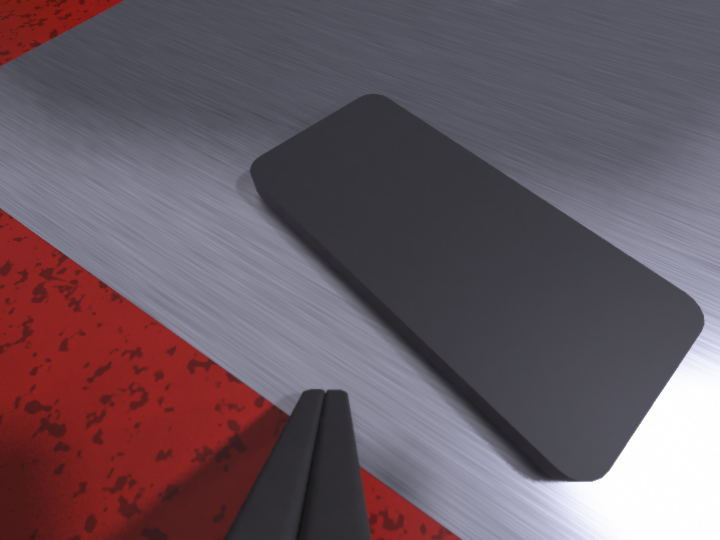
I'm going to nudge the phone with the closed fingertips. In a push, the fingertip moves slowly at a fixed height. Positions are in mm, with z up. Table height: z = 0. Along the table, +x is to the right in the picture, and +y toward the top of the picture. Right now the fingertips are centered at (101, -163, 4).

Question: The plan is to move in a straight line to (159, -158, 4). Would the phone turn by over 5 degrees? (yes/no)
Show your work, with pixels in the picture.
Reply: The push goes from (325, 396) to (541, 377).
In the picture, it goes mostly right.
The center of mass is at (446, 238).
The push's line passes below the center of mass.
Pushing right, below the center of mass, turns it counterclockwise.
Answer: yes

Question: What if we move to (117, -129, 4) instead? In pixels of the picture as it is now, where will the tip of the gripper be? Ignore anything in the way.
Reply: (381, 282)

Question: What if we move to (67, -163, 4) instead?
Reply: (197, 396)

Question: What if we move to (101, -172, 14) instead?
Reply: (320, 428)
